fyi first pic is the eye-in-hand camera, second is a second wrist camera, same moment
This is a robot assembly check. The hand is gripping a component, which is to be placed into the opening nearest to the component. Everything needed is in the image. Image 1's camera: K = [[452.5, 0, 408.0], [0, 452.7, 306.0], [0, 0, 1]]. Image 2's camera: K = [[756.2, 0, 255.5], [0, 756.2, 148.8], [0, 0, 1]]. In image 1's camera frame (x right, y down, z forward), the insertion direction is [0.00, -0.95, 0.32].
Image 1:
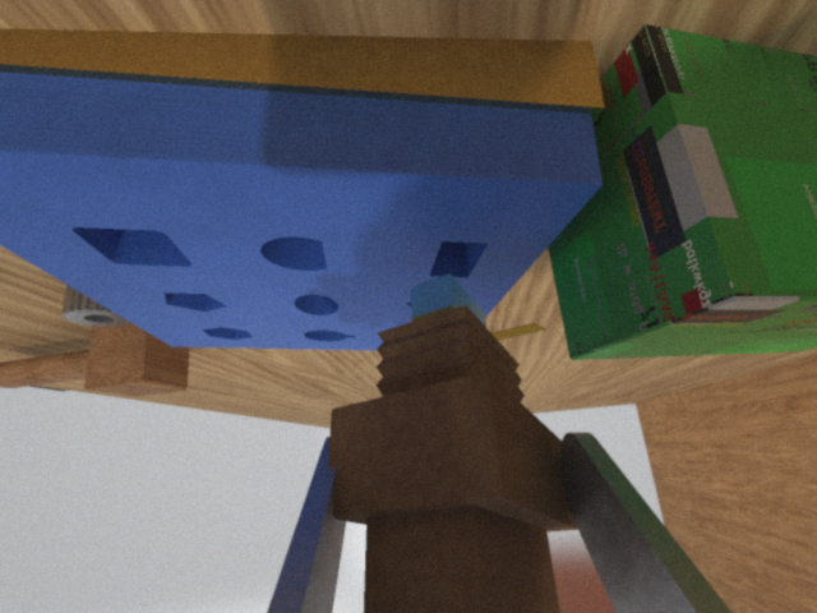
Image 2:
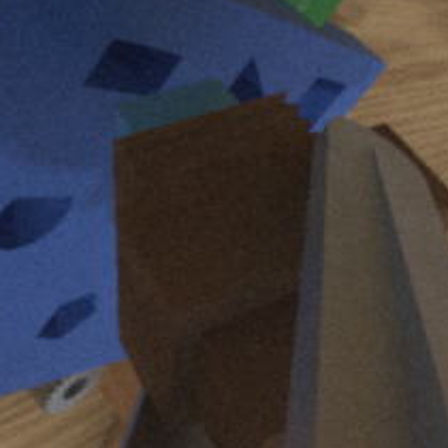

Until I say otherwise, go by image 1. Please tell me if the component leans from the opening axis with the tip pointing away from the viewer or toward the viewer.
Away
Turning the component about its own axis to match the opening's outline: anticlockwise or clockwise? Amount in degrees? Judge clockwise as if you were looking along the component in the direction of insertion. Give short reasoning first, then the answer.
Across its tip, its midline runs from (431, 305) to (468, 293)
Matched to the opening, that would run from (429, 299) to (469, 300)
So it's rolled about 36° anticlockwise
Answer: Clockwise, 36°
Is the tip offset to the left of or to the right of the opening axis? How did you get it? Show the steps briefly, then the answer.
Tip at (449, 299), opening at (456, 261)
Gap along the axis ≈ 11.2 mm
Pushed straight in, it lands at (448, 264)
Its miss has a component of 8.1 px to the left
Scale that way ≈ 3.41 px/mm
Offset = 8.1 / 3.41 = 2.4 mm
Answer: Left
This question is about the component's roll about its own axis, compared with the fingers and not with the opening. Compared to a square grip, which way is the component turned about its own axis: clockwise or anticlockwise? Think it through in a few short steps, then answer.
Across its tip, its midline runs from (431, 305) to (468, 293)
Square in the fingers, that would run from (429, 300) to (469, 299)
So it's rolled about 30° anticlockwise
Answer: Anticlockwise
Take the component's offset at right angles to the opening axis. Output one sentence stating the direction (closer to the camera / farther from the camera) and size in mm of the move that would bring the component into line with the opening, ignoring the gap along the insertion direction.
Move it 1.9 mm closer to the camera.
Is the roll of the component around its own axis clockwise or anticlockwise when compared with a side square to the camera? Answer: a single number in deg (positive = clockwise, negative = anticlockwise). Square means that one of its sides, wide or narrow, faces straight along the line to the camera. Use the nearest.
-24
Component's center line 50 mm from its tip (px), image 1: (463, 481)
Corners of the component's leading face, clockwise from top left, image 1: (412, 286), (450, 273), (483, 312), (448, 322)
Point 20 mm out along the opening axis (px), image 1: (458, 327)
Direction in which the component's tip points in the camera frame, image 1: [-0.02, -0.84, 0.54]
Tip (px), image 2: (167, 110)
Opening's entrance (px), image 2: (135, 70)
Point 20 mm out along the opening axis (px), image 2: (190, 129)
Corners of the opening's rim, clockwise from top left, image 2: (114, 37), (183, 55), (153, 98), (81, 85)
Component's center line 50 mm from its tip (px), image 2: (286, 282)
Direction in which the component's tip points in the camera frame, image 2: [-0.49, -0.64, 0.59]
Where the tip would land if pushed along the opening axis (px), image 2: (137, 78)
